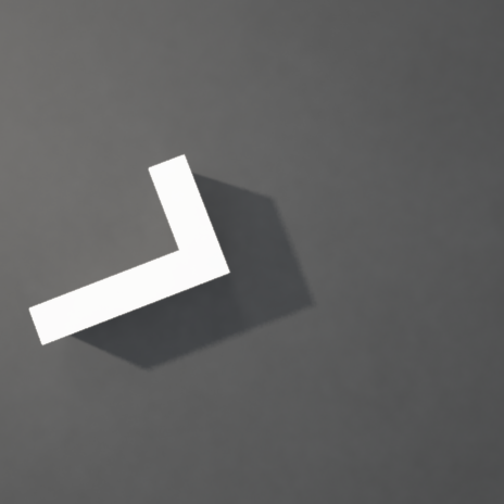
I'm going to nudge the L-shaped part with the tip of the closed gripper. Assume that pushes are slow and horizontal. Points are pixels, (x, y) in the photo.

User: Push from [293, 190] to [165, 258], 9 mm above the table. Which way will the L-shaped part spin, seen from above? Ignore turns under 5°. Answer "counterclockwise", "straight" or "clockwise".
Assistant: straight
